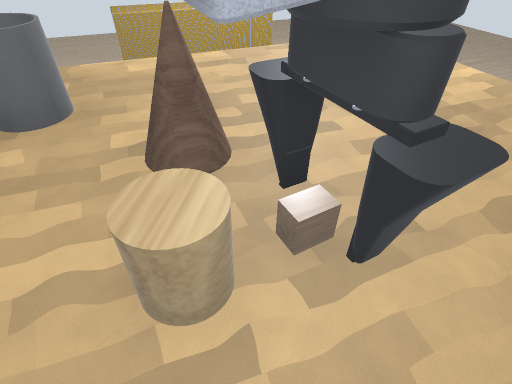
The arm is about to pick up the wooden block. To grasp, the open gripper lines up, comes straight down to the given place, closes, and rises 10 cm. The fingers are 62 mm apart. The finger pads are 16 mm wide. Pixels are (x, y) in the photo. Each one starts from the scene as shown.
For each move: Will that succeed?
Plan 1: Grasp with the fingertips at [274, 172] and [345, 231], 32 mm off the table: No
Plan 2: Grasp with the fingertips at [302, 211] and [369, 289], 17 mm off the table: No
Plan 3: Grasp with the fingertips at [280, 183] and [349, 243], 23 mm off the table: Yes
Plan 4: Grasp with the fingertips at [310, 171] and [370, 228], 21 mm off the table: No
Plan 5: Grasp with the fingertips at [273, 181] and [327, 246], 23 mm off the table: Yes
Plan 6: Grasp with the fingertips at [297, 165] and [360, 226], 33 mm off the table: No
